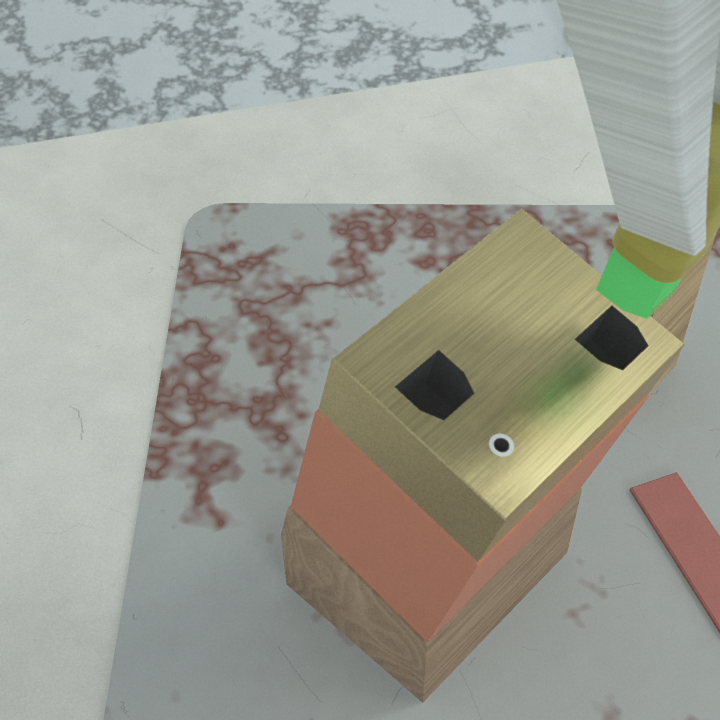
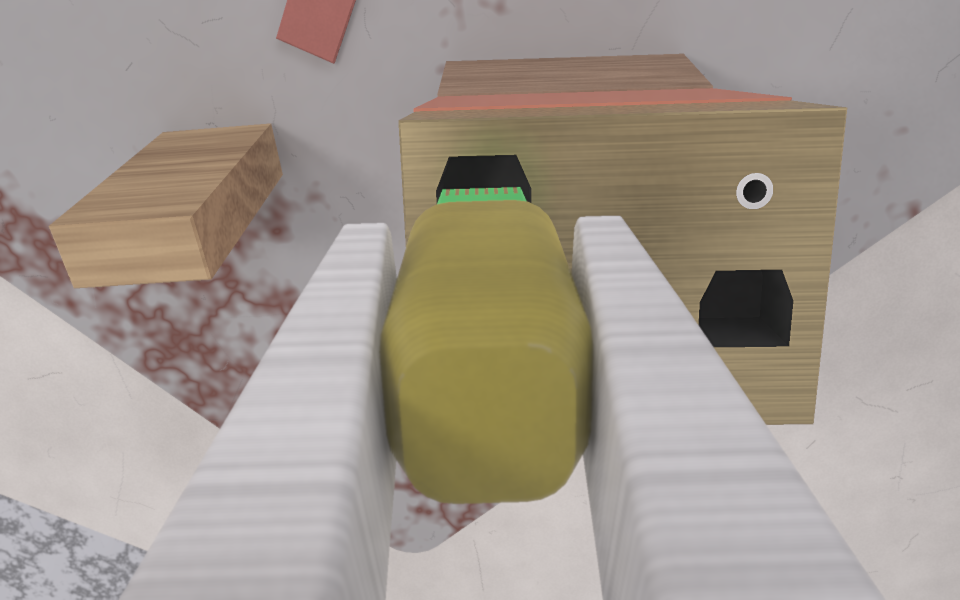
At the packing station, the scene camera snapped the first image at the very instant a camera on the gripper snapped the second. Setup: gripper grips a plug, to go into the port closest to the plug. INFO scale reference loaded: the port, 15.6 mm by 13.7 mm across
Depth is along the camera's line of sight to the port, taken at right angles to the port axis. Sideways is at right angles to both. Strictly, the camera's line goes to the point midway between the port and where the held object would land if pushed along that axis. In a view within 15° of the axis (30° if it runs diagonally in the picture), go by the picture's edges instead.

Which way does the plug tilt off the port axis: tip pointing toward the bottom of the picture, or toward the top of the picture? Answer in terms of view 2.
Up

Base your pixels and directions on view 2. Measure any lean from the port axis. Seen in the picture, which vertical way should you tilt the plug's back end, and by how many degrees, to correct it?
Up, 4°

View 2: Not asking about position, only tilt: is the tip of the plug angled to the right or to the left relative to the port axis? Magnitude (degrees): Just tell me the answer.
Left, 2°

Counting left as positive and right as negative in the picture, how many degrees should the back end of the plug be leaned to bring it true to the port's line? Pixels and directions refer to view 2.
2°

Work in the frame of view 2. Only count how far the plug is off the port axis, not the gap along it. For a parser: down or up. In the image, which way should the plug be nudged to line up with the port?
up
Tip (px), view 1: (637, 289)
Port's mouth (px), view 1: (614, 339)
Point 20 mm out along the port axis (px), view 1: (643, 294)
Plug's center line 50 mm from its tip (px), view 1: (709, 139)
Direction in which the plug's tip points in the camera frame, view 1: [-0.08, 0.53, 0.84]
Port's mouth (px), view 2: (483, 197)
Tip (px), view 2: (482, 234)
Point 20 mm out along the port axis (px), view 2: (479, 221)
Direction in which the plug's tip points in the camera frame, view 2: [0.00, -0.36, 0.93]
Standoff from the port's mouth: 20 mm
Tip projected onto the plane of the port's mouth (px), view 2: (486, 208)
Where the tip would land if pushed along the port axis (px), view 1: (608, 336)

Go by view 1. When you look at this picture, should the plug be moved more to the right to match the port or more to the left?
right

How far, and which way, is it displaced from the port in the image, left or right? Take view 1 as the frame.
2 mm left
